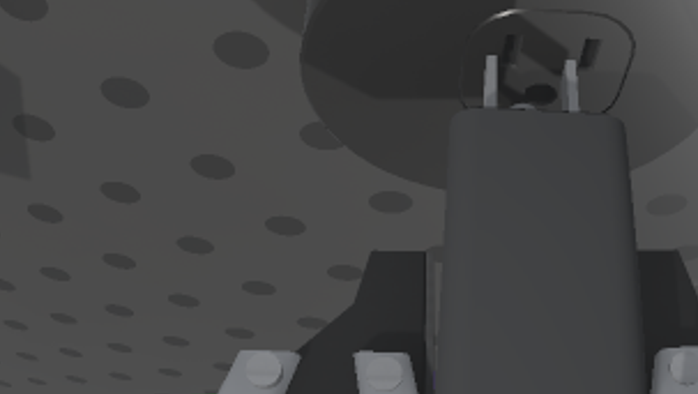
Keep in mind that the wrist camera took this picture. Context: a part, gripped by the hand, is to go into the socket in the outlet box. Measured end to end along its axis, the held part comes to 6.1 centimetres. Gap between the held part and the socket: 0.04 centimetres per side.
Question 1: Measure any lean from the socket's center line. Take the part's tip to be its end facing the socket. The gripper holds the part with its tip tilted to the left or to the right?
The tip is tilted to the right.

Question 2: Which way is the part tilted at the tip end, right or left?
Right

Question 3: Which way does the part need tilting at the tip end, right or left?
Left

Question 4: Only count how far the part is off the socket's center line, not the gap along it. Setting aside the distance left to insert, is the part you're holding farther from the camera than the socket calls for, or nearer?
Farther

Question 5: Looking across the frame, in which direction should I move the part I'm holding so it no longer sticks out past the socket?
To the right.

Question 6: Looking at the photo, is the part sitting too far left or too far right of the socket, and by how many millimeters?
Too far left, 3.4 mm

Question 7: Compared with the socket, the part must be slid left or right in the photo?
Right
